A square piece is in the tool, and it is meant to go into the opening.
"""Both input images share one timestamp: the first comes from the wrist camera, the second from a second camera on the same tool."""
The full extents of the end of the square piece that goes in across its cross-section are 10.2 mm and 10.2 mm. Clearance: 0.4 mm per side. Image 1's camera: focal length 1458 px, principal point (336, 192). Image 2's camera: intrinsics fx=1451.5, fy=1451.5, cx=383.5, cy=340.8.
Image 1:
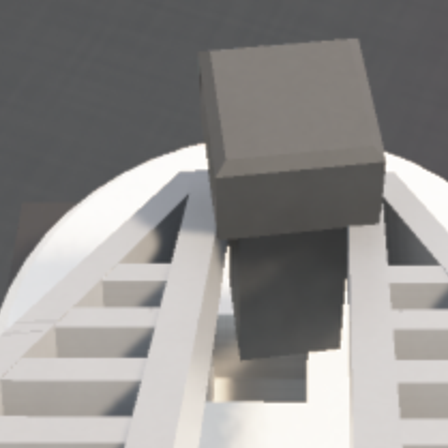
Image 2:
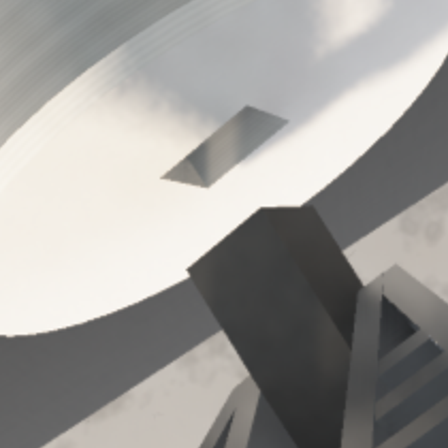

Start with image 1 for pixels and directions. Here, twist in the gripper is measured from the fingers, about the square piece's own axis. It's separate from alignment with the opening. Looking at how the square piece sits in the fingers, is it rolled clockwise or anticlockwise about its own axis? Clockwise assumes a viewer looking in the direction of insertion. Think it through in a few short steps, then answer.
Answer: Across its tip, its midline runs from (234, 318) to (332, 307)
Square in the fingers, that would run from (234, 311) to (333, 314)
So it's rolled about 9° anticlockwise
Answer: Anticlockwise

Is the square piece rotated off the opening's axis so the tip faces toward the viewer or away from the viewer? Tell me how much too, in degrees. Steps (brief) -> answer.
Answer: If it were straight, the square piece would be seen about 34° from end-on
It's seen about 33° from end-on
Its tail end leans 34 - 33 = 1° toward the viewer, so its tip points away from the viewer
Answer: Away, 1 degree

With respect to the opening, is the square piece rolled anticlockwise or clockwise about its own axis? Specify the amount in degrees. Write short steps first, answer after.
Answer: Across its tip, its midline runs from (234, 318) to (332, 307)
Matched to the opening, that would run from (234, 311) to (333, 314)
So it's rolled about 9° anticlockwise
Answer: Anticlockwise, 9 degrees

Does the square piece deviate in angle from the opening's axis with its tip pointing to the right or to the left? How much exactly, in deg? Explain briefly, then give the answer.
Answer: Tip at (283, 313)
30 mm back along its center line: (289, 122)
If it were straight, that would be at (276, 121)
The difference has a component of 12.7 px to the right
At about 11.55 px/mm, that's 12.7 / 11.55 = 1.1 mm
Its tail end leans asin(1.1 / 30) = 2° that way, so its tip points to the left
Answer: Left, 2 degrees
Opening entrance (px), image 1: (256, 357)
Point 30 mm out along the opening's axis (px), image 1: (244, 182)
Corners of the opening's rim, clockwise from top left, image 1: (207, 313), (308, 314), (307, 402), (201, 402)
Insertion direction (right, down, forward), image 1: [-0.01, 0.62, 0.79]
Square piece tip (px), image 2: (250, 236)
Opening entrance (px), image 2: (226, 148)
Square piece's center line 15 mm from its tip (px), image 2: (331, 366)
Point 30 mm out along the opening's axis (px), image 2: (400, 402)
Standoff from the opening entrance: 8.3 mm
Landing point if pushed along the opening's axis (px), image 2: (203, 168)
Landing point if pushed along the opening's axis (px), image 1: (285, 355)
